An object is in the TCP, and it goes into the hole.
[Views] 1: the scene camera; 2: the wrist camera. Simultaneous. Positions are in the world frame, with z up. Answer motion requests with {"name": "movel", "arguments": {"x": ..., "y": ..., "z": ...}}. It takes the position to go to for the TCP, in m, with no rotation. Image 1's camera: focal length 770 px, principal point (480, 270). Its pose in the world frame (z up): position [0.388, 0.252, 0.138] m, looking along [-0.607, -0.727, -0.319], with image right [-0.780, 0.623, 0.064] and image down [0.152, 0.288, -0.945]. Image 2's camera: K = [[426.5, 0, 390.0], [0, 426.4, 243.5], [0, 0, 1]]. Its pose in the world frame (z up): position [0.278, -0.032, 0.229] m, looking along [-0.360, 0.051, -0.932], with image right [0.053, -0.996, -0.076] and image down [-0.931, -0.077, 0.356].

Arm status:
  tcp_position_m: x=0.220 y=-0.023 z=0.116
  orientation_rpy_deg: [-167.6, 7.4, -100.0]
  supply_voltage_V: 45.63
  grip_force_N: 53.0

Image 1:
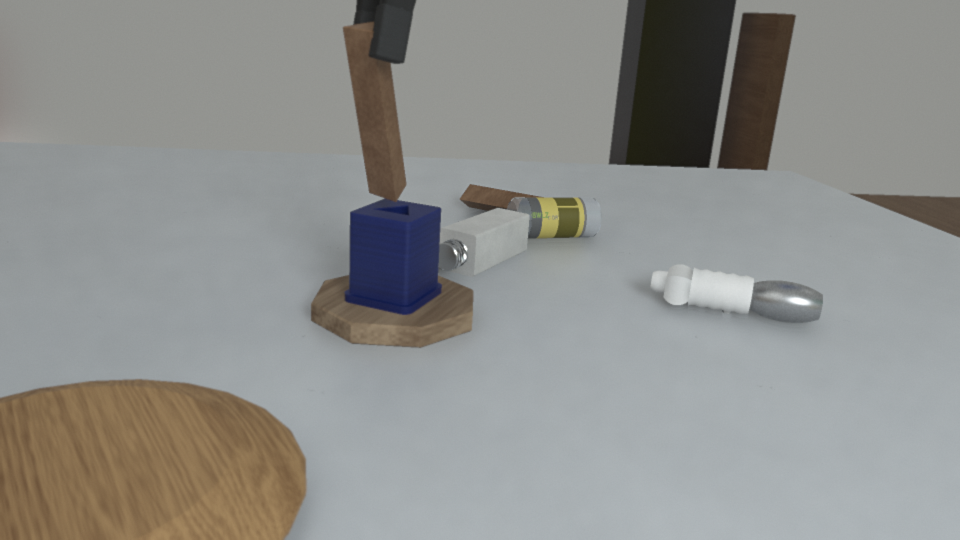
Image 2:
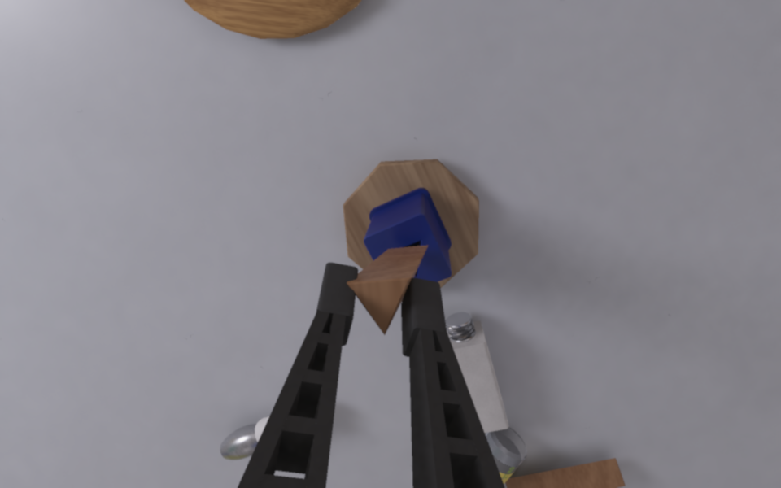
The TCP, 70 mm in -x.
{"name": "movel", "arguments": {"x": 0.150, "y": -0.023, "z": 0.116}}
